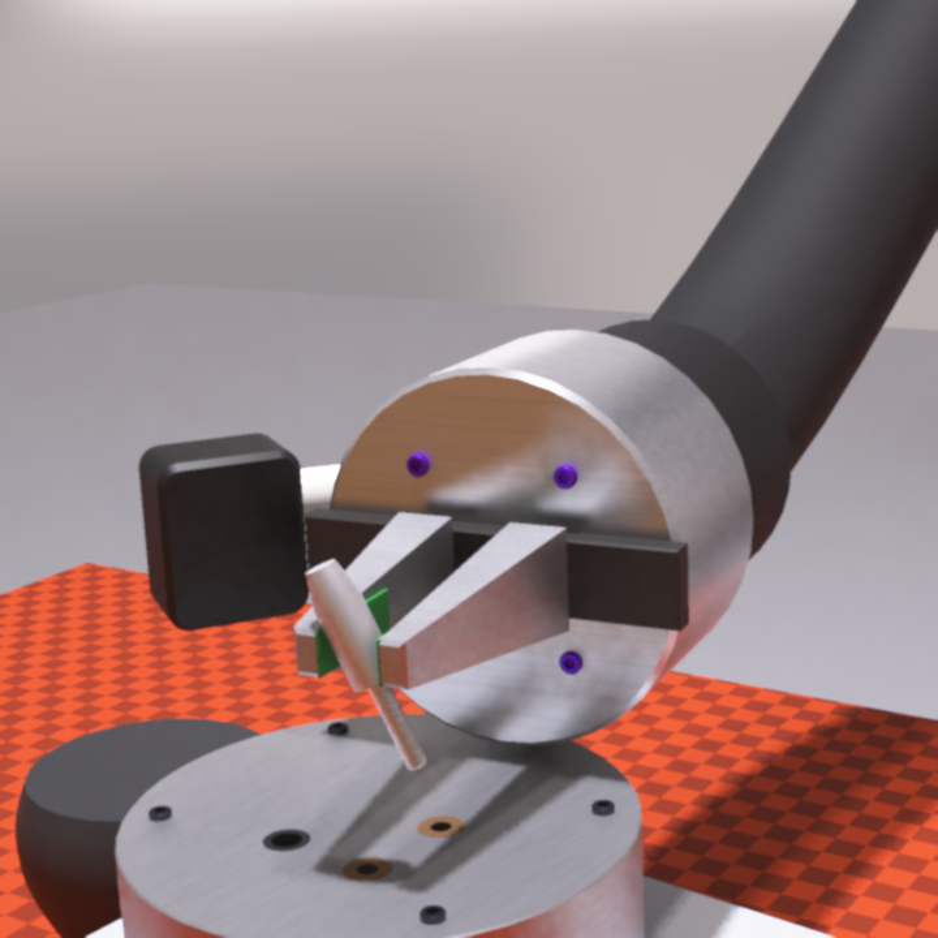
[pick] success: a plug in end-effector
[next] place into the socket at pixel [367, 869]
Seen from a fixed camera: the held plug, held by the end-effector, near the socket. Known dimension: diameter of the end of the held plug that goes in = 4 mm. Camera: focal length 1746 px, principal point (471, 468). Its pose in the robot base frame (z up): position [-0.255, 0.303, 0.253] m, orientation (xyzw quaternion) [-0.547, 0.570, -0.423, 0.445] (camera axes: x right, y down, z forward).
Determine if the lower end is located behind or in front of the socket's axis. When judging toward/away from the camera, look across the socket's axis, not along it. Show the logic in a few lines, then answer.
Lower end at (418, 766), socket at (367, 869)
Gap along the axis ≈ 21.4 mm
Pushed straight in, it lands at (424, 872)
Its miss has a component of 7.0 px toward the viewer
Scale that way ≈ 2.49 px/mm
Offset = 7.0 / 2.49 = 2.8 mm
Answer: in front
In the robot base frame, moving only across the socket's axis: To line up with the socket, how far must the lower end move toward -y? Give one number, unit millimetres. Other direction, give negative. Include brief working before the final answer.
Move to the right ≈ -10.7 mm, along [0.06, -1.00, 0.00]
Move away from the viewer ≈ 2.8 mm, along [1.00, 0.06, 0.00]
y: -10.7 × -1.0 + 2.8 × 0.06 = 10.9 mm
Answer: -10.9
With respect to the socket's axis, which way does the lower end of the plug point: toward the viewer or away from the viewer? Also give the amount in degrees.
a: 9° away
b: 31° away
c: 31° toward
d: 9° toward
d
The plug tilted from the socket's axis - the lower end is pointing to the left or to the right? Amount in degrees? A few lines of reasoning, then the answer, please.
Lower end at (418, 766)
30 mm back along its center line: (347, 621)
If it were straight, that would be at (410, 612)
The difference has a component of 63.2 px to the left
At about 5.53 px/mm, that's 63.2 / 5.53 = 11.4 mm
Its upper end leans asin(11.4 / 30) = 22° that way, so its lower end points to the right
Answer: right, 22°
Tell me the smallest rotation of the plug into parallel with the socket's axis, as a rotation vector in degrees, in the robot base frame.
[23, -7, 0]
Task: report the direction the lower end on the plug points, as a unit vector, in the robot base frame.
[-0.12, -0.39, -0.91]
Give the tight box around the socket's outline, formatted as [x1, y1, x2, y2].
[356, 864, 378, 874]
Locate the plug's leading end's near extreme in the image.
(418, 768)
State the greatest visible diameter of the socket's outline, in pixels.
23 px
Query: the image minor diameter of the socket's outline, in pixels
11 px
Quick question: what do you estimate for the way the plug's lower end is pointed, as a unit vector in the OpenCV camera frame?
[0.43, 0.90, 0.11]
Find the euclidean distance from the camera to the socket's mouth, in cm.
33.8 cm
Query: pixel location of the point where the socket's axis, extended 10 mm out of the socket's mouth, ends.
(364, 820)
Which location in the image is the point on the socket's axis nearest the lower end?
(360, 764)
